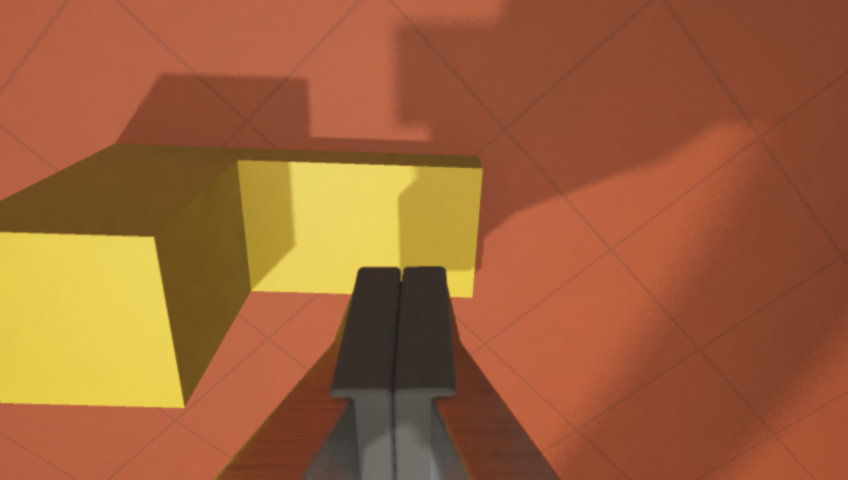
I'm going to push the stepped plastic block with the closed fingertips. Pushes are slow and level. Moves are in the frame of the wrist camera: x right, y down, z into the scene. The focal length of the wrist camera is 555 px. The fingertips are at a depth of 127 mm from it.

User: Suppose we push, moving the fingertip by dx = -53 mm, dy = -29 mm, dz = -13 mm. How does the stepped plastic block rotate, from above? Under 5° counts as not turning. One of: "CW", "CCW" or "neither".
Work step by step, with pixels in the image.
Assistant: The push goes from (402, 309) to (143, 174).
In the image, it goes mostly left.
The center of mass is at (206, 247). Projected to the push's height, it's at (183, 274).
The push's line passes above the center of mass.
Pushing left, above the center of mass, turns it counterclockwise.
Answer: CCW
